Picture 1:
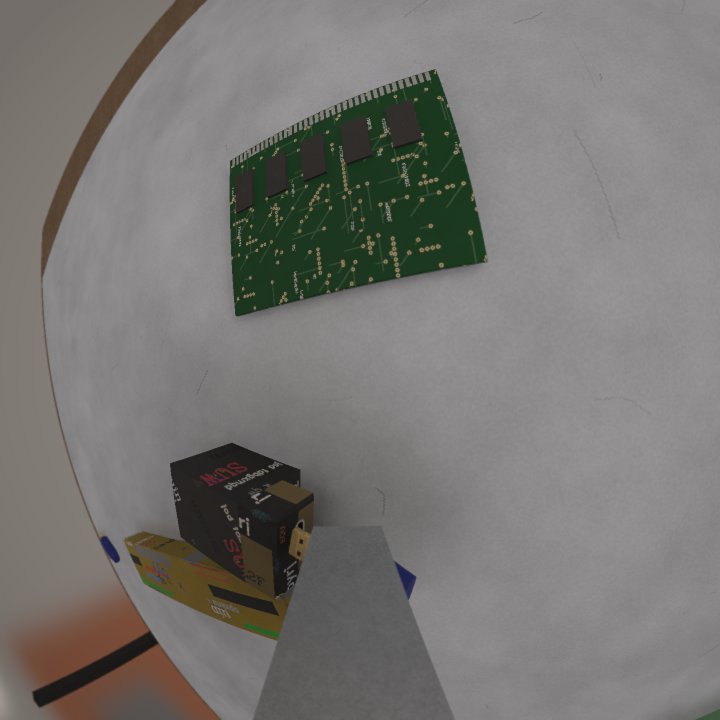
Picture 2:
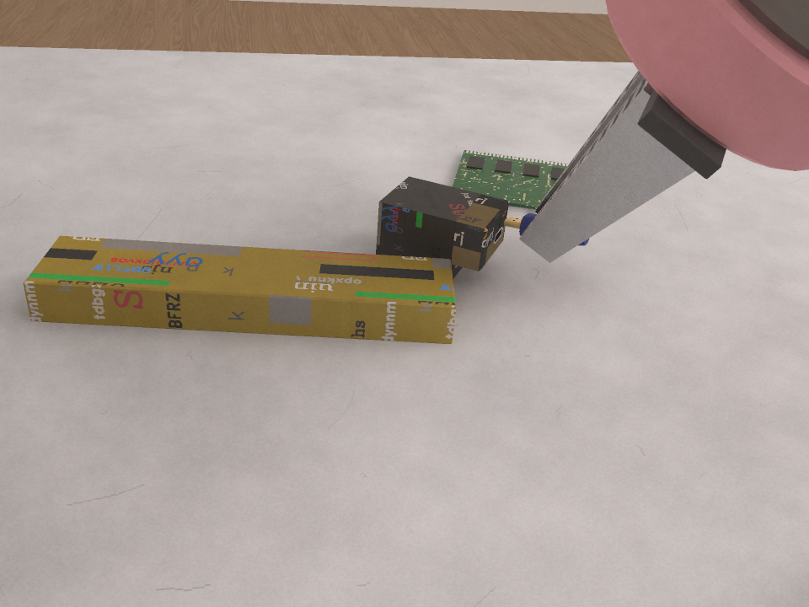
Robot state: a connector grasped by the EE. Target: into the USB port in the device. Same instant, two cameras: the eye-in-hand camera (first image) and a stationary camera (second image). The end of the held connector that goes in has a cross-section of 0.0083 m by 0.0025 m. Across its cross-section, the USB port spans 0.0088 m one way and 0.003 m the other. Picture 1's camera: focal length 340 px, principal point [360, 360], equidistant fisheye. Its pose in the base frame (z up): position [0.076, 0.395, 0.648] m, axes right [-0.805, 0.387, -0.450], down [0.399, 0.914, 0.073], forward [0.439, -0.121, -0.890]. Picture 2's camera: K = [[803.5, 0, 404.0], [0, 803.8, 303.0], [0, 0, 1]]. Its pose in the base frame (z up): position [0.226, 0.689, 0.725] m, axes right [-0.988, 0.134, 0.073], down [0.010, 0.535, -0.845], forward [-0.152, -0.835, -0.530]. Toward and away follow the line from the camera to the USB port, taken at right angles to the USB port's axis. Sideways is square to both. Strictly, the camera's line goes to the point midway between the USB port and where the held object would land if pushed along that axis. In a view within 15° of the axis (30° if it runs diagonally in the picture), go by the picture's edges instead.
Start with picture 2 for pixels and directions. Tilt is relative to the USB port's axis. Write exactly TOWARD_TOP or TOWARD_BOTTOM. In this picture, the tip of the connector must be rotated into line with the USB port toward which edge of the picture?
TOWARD_TOP

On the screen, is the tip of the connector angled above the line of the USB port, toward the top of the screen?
No

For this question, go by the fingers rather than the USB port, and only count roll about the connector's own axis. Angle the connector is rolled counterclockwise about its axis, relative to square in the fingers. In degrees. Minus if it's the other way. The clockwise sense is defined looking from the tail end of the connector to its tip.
-23

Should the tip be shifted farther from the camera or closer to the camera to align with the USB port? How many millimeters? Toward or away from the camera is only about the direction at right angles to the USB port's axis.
0.3 mm farther

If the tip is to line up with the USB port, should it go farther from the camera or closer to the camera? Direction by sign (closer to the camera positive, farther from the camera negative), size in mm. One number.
-0.3

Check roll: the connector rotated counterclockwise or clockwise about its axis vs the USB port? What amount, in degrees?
12° clockwise
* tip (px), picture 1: [292, 540]
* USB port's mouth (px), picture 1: [299, 535]
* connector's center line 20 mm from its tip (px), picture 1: [361, 575]
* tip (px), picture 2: [506, 221]
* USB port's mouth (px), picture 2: [498, 235]
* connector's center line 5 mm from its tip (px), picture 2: [519, 223]
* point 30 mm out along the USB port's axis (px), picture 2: [574, 254]
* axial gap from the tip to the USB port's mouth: 1.8 mm
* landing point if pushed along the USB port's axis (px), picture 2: [502, 220]
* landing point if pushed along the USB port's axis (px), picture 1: [287, 537]
